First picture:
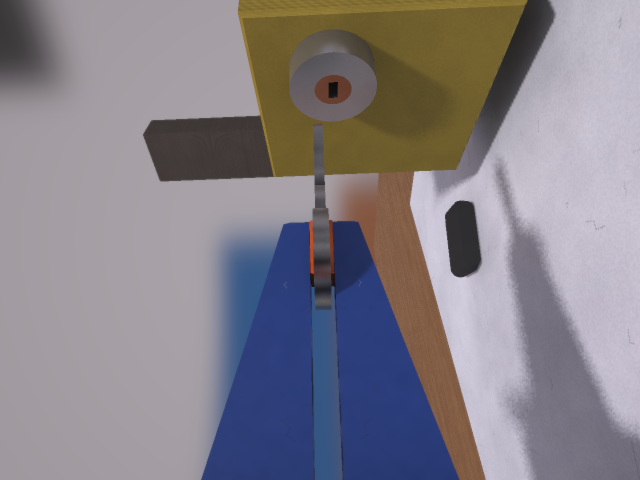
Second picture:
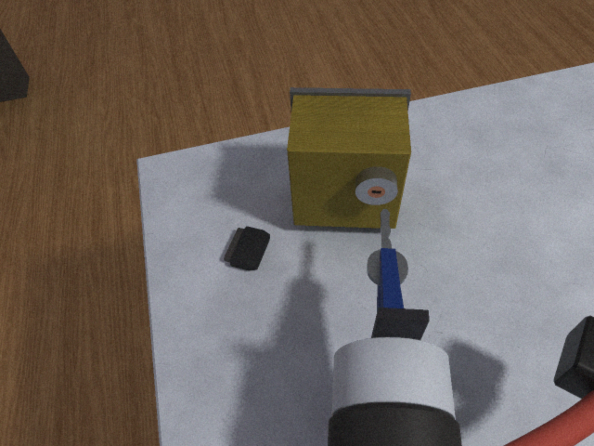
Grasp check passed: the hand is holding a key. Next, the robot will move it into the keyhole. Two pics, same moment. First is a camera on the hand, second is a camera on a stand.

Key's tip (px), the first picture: (317, 125)
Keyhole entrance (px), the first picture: (333, 90)
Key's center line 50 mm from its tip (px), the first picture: (322, 283)
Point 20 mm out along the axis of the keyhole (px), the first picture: (335, 136)
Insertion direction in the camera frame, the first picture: [-0.03, -0.88, 0.47]
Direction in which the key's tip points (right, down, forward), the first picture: [-0.03, -0.88, 0.47]
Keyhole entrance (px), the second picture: (376, 192)
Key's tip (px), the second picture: (384, 210)
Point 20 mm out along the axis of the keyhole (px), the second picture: (377, 215)
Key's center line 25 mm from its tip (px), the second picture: (386, 241)
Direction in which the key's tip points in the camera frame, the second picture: [0.07, -0.81, 0.59]
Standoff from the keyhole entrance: 20 mm
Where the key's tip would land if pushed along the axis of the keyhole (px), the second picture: (384, 187)
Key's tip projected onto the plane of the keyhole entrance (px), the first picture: (316, 79)
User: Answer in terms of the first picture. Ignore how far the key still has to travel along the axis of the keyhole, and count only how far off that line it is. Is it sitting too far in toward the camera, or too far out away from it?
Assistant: Too far in toward the camera
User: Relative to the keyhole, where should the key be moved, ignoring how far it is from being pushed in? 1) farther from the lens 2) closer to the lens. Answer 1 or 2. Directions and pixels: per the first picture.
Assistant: 1
